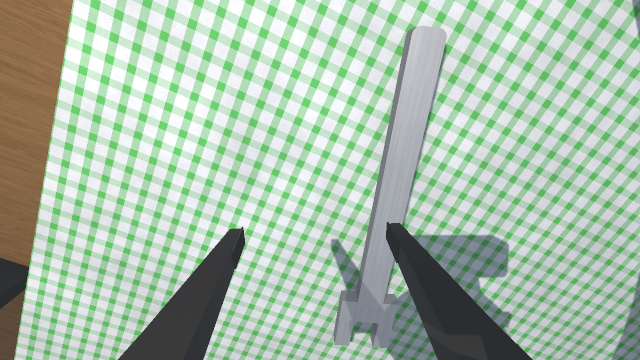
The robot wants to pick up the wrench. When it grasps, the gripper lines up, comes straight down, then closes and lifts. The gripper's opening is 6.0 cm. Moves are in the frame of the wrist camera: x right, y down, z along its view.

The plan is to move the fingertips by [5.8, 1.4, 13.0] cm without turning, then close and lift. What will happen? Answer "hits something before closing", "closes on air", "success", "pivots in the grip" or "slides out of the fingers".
success

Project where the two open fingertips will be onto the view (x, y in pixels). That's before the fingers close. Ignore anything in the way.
[351, 224] and [421, 221]
